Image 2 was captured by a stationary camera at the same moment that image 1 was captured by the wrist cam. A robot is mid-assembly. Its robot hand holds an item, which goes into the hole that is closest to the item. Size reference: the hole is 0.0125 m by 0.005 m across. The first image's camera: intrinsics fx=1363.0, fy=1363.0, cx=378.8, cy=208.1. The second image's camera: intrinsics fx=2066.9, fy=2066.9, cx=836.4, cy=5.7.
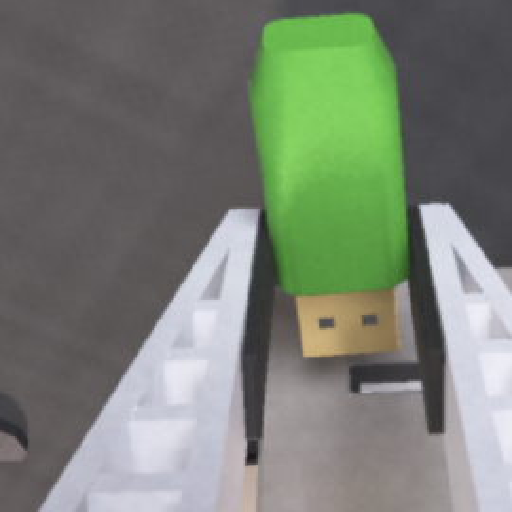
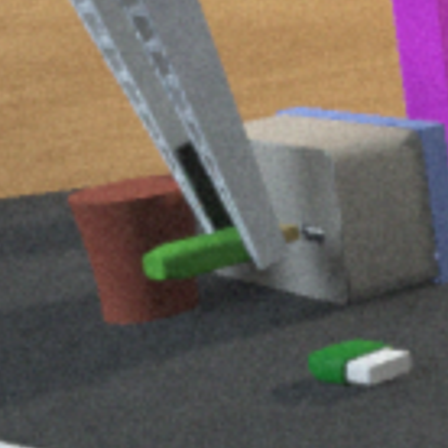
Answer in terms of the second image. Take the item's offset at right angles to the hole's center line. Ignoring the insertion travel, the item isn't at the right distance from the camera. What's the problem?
It's too close to the camera.
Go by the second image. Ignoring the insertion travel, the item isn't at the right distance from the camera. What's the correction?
Move it farther from the camera.
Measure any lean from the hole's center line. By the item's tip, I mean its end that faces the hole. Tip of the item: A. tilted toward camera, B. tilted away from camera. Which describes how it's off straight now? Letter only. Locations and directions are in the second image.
B
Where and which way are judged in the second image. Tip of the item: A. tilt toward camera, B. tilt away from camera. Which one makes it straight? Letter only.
A
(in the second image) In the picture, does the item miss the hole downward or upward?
It misses upward in the picture.
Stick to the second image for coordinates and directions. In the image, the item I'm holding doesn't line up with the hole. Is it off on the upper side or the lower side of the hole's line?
upper
